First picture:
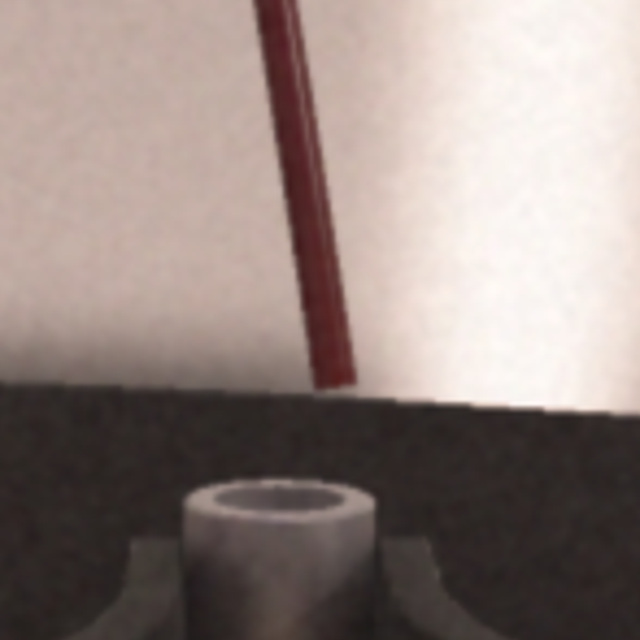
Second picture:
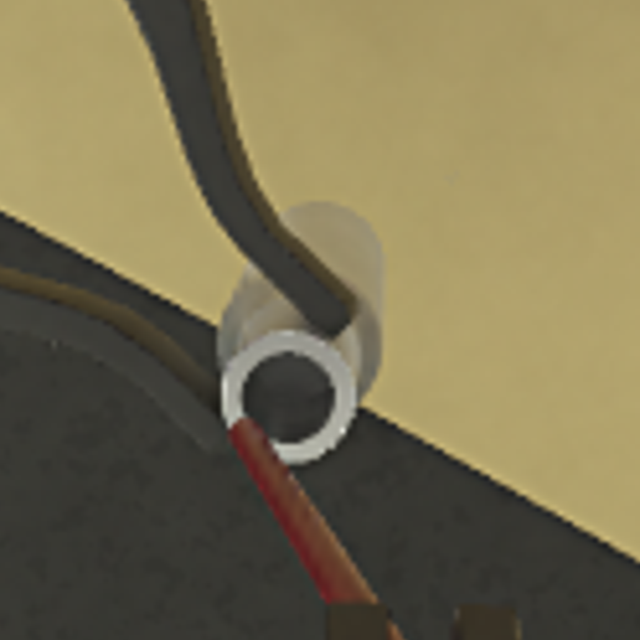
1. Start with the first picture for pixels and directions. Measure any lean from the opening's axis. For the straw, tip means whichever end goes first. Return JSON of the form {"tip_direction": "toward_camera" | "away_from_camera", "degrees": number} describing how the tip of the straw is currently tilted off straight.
{"tip_direction": "toward_camera", "degrees": 8}
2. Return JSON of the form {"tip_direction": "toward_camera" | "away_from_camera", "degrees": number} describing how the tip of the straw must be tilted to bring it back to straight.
{"tip_direction": "away_from_camera", "degrees": 8}
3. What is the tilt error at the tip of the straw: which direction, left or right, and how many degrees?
Right, 9°
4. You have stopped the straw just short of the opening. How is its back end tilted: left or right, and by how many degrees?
Left, 9°
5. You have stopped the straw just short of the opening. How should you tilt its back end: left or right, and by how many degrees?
Right, 9°
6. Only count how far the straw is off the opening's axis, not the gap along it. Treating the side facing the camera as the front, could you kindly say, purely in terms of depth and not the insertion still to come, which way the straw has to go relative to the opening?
Toward the back
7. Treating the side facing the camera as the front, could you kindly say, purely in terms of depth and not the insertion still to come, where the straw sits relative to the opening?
In front of it
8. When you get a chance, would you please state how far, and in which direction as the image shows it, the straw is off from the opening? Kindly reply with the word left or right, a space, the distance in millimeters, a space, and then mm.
right 5.6 mm
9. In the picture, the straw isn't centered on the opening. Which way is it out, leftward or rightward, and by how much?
Rightward, 5.6 mm
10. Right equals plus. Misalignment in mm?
5.6 mm
